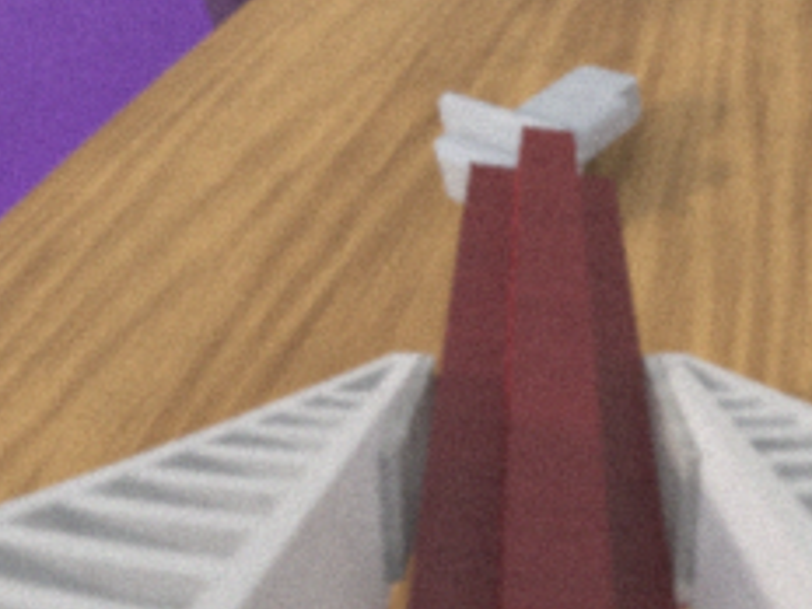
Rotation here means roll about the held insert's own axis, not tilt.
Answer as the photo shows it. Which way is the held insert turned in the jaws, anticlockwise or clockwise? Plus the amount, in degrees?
clockwise, 7°
